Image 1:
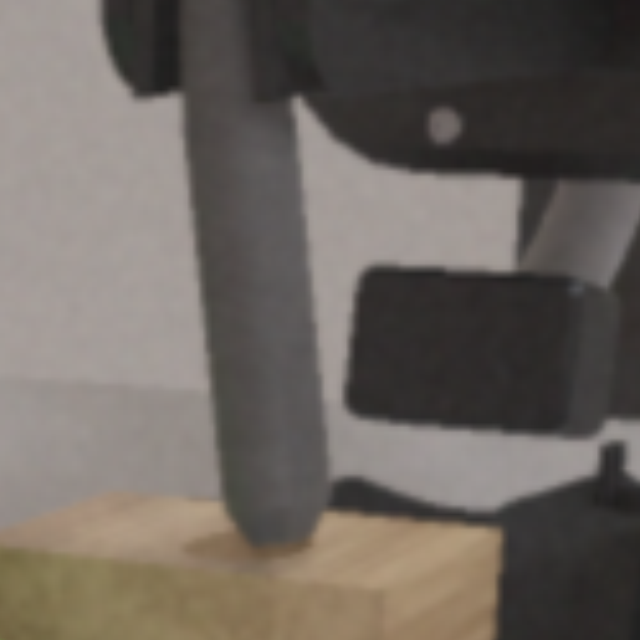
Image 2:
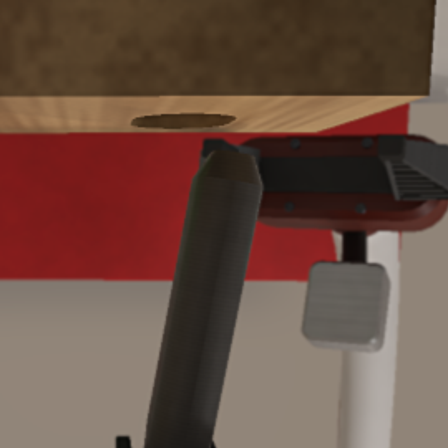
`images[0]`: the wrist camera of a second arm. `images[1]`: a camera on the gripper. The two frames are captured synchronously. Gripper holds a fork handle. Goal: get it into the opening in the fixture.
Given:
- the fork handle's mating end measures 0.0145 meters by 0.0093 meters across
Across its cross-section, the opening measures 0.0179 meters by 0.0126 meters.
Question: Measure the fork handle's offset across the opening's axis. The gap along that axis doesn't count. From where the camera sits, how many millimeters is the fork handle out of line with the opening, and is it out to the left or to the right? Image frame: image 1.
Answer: 3.5 mm, to the right
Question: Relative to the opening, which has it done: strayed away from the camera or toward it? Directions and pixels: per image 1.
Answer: toward
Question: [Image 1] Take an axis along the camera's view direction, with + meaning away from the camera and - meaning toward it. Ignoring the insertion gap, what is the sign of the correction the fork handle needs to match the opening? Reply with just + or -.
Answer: +
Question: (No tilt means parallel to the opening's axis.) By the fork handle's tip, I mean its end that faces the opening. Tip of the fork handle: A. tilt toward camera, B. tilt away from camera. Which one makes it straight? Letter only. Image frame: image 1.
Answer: B
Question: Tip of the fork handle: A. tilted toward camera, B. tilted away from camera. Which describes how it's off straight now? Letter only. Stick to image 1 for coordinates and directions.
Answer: A
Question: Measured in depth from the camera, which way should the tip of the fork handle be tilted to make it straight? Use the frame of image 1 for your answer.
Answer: Away from the camera
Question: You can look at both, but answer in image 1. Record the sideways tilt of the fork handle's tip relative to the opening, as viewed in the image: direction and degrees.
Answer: Right, 9°
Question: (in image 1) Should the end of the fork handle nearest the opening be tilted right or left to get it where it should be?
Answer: left
